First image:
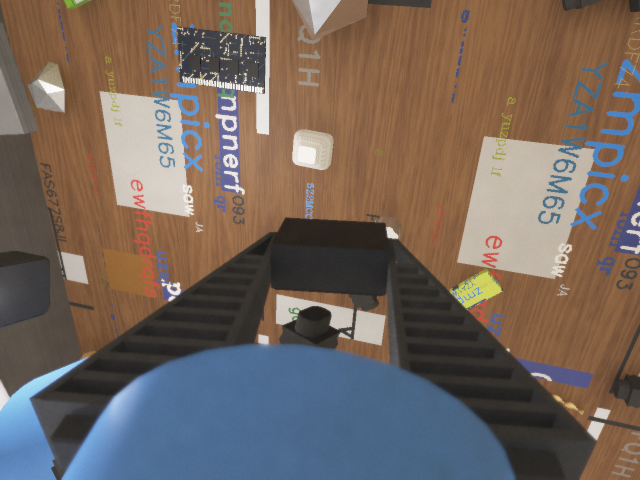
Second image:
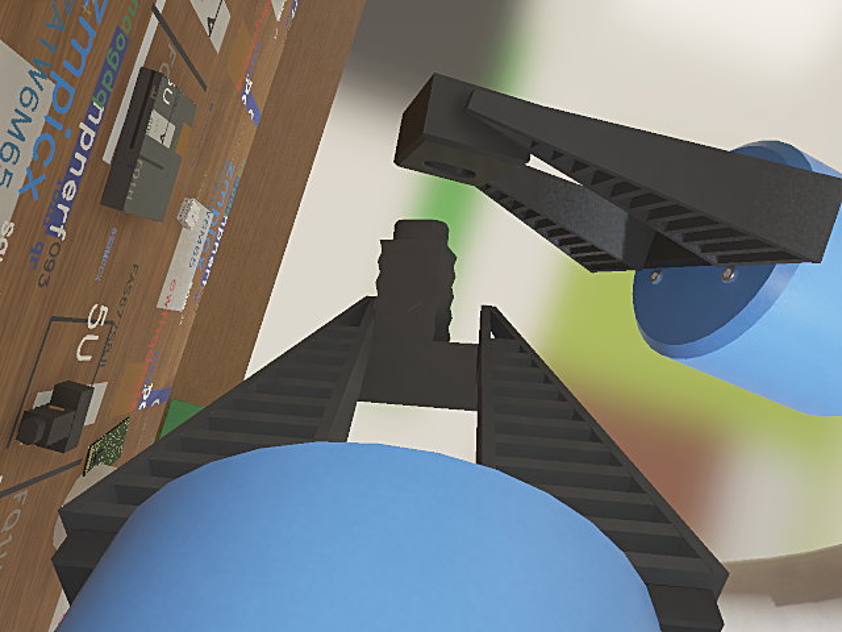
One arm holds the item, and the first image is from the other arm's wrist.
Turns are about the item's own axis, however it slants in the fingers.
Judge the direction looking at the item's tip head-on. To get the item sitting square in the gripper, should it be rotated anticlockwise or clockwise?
Anticlockwise
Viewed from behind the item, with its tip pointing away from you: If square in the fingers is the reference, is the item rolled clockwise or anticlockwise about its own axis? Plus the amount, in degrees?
14° anticlockwise
